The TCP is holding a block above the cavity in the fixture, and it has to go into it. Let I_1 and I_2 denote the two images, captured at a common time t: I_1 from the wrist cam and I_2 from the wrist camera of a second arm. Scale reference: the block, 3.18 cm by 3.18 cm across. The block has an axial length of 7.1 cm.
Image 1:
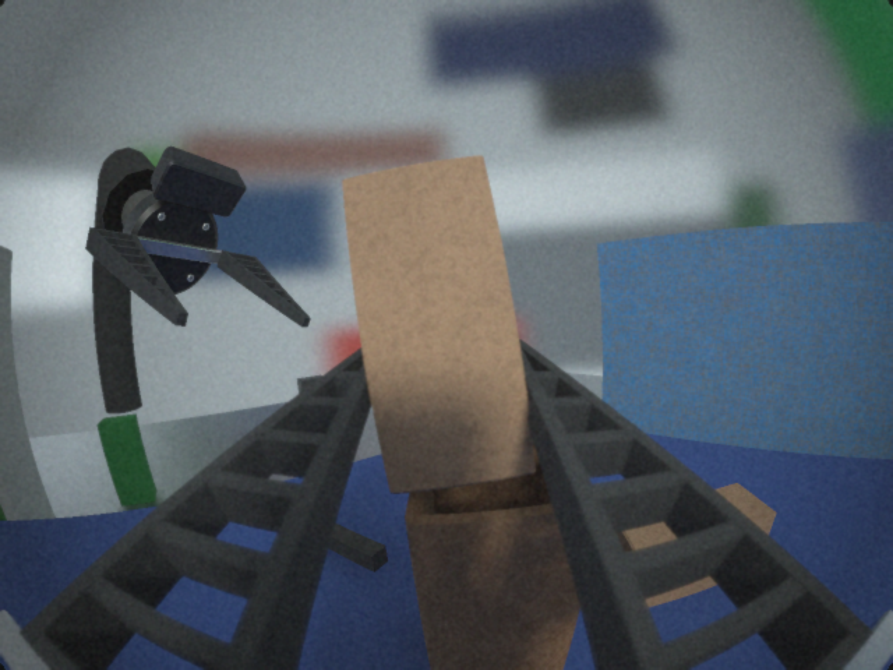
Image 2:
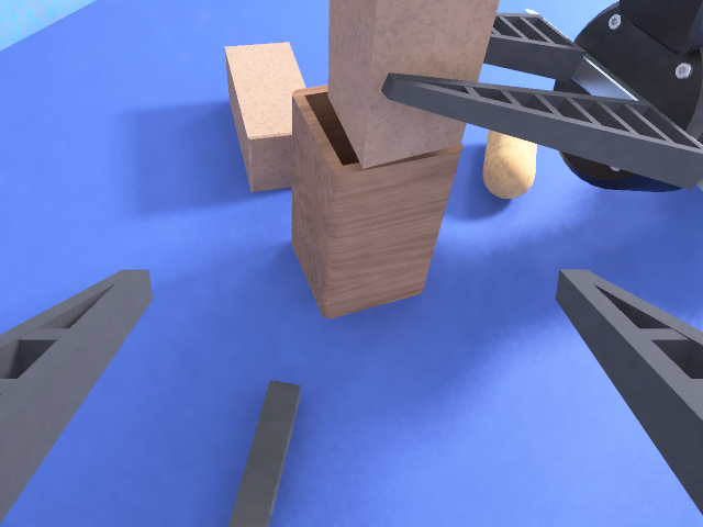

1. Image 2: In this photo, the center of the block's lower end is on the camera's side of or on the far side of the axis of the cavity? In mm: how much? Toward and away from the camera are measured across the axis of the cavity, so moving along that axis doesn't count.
Camera's side, 7 mm
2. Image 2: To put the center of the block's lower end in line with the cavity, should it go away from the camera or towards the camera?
Away
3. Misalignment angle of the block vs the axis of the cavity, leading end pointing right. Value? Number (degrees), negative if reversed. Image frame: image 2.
1
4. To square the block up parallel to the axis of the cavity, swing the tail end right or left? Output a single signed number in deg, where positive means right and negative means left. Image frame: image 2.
1
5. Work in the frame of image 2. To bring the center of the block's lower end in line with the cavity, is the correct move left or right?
Left
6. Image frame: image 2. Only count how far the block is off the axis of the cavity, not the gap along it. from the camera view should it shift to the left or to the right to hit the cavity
to the left
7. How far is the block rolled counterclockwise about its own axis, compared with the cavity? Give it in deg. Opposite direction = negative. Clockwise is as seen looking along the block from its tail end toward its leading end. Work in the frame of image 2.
-1
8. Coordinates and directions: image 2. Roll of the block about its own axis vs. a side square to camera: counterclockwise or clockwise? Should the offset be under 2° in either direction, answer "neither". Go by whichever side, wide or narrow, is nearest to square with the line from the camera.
Counterclockwise
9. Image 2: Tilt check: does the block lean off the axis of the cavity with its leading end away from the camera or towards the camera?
Away
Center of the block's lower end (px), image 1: (461, 461)
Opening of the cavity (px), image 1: (494, 473)
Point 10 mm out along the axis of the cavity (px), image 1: (493, 439)
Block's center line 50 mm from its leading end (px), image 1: (430, 267)
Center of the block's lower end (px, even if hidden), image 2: (392, 121)
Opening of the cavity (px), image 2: (375, 119)
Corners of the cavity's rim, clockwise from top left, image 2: (304, 95), (403, 79), (450, 144), (342, 165)
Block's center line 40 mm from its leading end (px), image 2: (407, 7)
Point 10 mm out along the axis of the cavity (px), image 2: (378, 93)
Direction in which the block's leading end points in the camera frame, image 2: [-0.04, 0.54, 0.84]
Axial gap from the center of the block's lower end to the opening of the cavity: 5 mm
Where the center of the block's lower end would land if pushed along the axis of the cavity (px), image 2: (390, 134)
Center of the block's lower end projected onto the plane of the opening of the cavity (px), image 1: (462, 478)
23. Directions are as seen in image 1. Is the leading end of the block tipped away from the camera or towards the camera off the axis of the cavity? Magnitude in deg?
Towards, 4°
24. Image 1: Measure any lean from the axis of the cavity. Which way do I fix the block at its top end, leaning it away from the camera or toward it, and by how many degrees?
Toward the camera, 4°
